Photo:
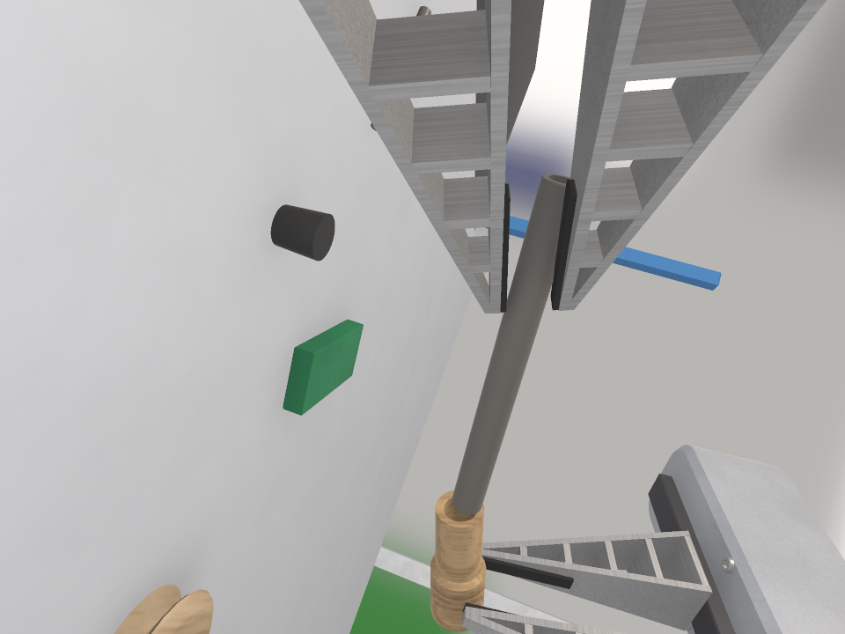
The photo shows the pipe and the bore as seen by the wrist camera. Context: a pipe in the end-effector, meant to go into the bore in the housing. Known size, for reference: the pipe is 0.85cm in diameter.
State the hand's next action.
Swing the pipe's tail end 10° left, pivoting on its leading end. Shift the pipe 2 mm left. Then slide it straight in.

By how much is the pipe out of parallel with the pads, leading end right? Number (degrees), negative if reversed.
-15
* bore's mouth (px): [459, 508]
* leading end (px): [466, 502]
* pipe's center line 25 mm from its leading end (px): [487, 432]
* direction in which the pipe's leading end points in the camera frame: [-0.17, 0.86, 0.48]
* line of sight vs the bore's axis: 44°
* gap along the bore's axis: 3 mm
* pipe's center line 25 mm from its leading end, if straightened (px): [469, 430]
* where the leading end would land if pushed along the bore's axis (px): [466, 509]
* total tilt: 10°
